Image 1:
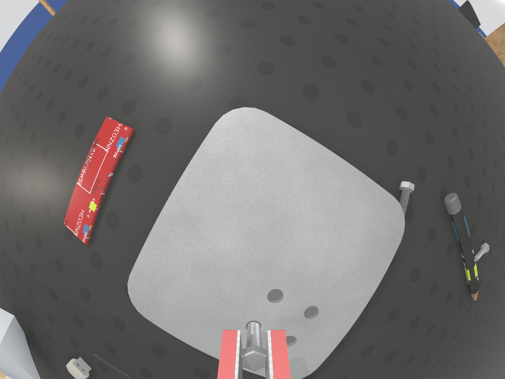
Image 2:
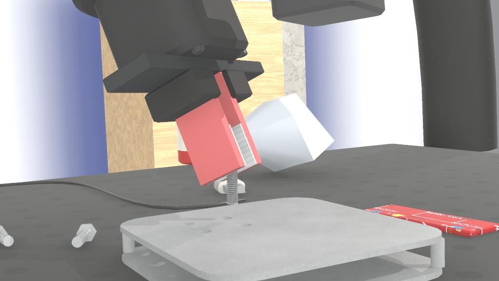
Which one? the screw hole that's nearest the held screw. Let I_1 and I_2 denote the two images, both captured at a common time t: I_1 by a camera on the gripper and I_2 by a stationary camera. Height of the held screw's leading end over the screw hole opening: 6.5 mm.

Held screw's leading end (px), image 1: [254, 326]
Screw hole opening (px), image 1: [253, 326]
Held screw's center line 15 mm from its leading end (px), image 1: [254, 350]
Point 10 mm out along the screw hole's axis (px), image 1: [254, 340]
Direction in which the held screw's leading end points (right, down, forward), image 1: [0.01, 0.10, 1.00]
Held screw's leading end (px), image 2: [232, 203]
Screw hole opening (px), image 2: [224, 218]
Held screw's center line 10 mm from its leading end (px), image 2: [232, 180]
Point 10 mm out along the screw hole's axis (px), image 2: [223, 194]
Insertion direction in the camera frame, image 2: [0.04, 1.00, 0.09]
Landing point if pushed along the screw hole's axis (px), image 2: [233, 218]
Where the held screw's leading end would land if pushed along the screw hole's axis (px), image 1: [253, 318]
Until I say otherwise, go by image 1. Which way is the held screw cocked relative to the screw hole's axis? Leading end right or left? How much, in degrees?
2° right
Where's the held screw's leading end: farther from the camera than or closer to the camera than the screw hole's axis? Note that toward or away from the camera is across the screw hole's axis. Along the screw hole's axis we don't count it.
Closer
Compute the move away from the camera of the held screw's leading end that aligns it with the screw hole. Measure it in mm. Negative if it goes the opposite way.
4.0
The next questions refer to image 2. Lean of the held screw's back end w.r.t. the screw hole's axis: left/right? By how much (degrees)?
2° right
